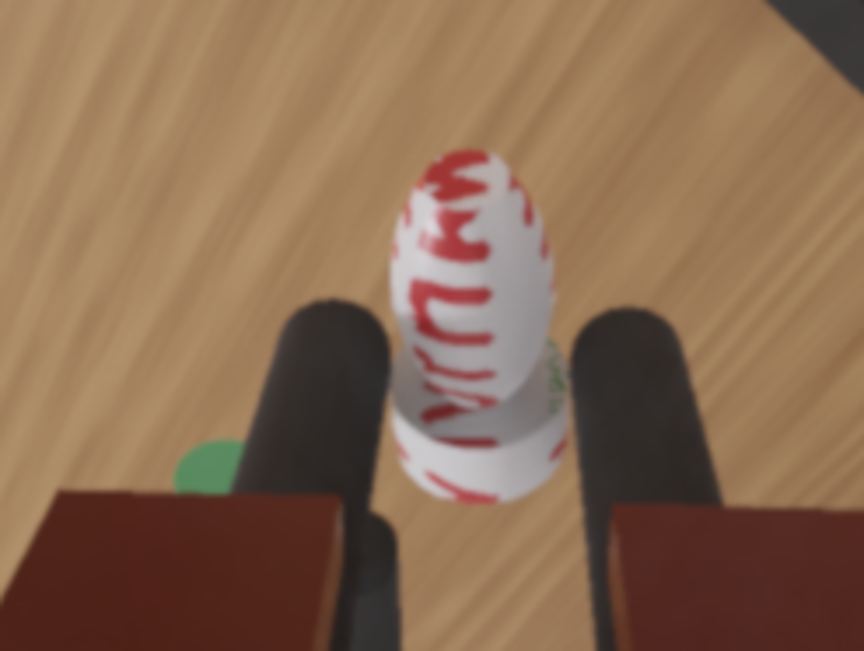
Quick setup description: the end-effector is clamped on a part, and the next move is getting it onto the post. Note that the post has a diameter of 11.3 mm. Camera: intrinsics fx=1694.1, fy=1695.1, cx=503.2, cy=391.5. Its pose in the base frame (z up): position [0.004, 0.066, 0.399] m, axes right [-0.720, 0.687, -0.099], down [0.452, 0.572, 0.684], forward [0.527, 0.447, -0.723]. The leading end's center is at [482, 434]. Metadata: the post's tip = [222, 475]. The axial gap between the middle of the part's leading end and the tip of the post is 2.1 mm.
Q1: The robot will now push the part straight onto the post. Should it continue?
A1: Not yet. Tilt the part's tail end 4.3 degrees right and 3.8 degrees away from the camera, pivoting on its leading end. Move the part 30 mm left and 3 mm towards the camera. Then push it straight on.

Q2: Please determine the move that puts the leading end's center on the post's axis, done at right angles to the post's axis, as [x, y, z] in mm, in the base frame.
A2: [20.6, -20.9, 8.6]

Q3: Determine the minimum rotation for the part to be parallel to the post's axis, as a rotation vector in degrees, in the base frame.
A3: [3, -3, -3]

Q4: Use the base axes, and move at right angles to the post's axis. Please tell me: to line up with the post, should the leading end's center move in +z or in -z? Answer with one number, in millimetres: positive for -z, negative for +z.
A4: -9

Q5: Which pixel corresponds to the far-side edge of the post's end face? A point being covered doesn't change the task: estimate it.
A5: [223, 439]

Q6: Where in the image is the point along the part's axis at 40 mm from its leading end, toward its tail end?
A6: [467, 192]

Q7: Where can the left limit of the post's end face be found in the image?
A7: [173, 477]

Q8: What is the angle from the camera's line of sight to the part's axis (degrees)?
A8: 37.2 degrees

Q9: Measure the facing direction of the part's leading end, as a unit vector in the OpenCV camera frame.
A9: [0.03, 0.62, 0.78]

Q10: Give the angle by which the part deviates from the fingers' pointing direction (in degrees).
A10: 62.3 degrees

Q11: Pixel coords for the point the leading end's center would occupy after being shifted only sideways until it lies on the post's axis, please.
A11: [220, 464]

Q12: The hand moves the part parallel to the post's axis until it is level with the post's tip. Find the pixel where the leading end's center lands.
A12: [481, 446]
